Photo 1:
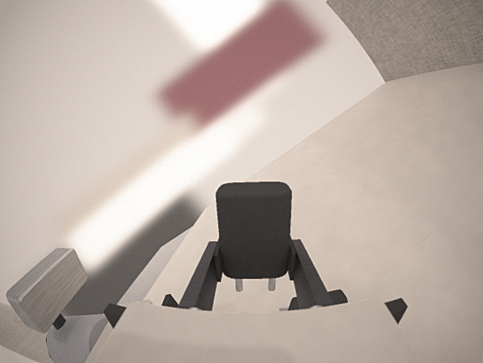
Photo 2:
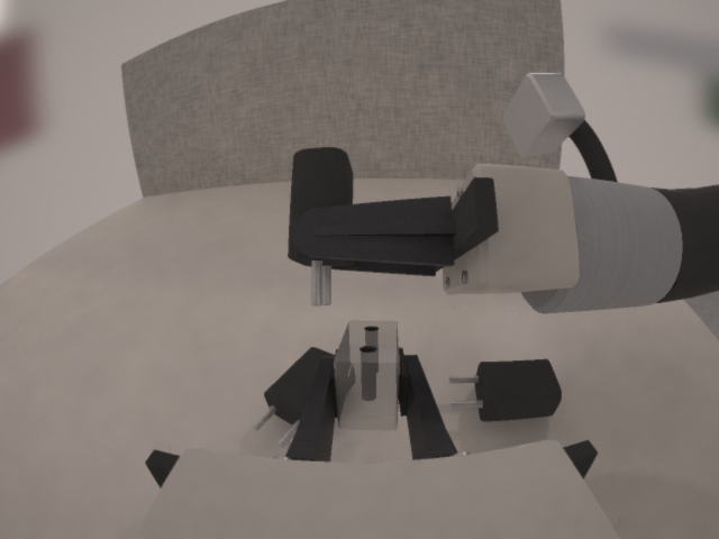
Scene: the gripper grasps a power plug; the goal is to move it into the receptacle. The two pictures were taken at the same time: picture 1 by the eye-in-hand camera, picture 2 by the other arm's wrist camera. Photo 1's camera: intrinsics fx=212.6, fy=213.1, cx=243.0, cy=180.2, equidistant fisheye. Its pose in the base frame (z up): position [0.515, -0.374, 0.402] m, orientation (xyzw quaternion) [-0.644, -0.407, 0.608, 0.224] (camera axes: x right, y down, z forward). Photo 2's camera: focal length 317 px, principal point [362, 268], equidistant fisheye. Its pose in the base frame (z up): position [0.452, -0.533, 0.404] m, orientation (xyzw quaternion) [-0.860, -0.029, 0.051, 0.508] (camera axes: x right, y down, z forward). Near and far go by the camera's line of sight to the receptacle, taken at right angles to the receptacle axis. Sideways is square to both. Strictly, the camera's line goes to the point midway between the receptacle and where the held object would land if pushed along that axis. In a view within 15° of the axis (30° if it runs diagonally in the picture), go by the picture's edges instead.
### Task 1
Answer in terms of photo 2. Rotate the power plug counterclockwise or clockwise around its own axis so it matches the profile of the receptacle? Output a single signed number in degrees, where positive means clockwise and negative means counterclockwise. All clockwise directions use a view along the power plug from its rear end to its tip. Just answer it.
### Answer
0

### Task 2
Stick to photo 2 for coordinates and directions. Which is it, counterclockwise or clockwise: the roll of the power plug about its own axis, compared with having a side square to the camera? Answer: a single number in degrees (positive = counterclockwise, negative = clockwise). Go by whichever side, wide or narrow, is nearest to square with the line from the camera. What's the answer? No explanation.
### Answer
-12

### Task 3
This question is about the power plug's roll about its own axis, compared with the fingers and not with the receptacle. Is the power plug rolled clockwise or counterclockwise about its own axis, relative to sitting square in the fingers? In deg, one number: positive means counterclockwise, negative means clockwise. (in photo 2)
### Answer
0

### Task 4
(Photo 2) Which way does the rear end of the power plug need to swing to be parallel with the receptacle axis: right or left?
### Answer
left

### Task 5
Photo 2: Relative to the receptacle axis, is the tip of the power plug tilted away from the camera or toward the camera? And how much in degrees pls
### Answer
15° toward

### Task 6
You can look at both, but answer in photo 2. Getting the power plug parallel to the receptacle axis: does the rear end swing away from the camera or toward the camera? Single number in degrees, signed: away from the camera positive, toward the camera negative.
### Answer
-15

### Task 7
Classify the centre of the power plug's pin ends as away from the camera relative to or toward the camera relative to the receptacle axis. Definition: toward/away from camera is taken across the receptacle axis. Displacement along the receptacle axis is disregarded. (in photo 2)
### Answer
away

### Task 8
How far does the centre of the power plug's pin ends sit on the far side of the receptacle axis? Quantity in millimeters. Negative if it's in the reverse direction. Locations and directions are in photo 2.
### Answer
26.9

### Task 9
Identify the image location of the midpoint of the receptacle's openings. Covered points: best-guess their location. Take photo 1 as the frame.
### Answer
[215, 327]

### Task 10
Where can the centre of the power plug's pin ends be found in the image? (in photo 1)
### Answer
[255, 289]

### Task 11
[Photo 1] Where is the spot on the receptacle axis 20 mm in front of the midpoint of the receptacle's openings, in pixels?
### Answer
[201, 304]

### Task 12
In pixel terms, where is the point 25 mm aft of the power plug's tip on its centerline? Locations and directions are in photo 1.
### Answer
[255, 256]

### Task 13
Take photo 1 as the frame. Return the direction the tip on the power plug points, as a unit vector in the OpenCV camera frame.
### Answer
[0.04, 0.97, 0.24]

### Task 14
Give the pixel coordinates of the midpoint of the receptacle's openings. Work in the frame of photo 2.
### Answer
[370, 338]

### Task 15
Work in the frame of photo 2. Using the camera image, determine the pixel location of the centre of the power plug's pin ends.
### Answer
[321, 305]

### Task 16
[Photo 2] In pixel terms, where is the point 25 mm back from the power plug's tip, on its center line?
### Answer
[322, 246]

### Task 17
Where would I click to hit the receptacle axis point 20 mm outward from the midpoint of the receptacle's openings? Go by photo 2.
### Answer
[369, 280]

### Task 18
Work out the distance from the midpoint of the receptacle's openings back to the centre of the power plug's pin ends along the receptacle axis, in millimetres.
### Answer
4.6

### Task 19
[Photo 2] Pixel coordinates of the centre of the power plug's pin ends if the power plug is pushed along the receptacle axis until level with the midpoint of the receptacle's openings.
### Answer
[322, 316]

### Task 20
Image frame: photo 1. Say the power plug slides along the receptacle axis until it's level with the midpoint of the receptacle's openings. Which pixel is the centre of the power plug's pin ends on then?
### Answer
[257, 295]
